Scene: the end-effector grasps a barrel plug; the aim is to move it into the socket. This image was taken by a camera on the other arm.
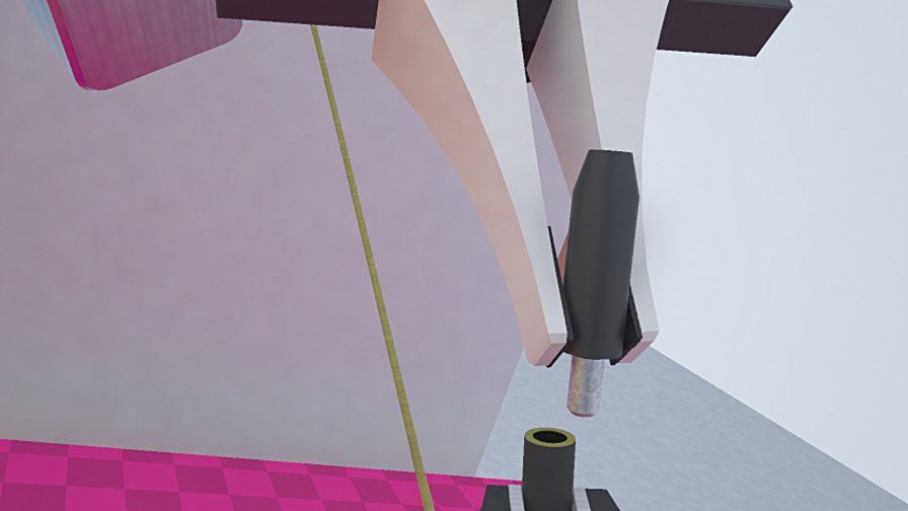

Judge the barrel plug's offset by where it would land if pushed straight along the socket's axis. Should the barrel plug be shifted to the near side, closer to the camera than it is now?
Yes
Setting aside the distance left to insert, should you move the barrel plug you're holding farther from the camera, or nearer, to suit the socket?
Nearer
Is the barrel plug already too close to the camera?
No
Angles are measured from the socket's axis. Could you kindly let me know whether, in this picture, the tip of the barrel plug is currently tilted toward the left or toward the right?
The tip is tilted toward the left.
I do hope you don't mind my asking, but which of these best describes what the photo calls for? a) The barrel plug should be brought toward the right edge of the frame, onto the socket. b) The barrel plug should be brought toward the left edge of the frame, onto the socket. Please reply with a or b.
b
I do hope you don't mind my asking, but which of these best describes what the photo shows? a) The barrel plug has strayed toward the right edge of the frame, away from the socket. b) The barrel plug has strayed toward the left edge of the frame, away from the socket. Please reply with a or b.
a
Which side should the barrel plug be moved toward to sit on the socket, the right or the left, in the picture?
left
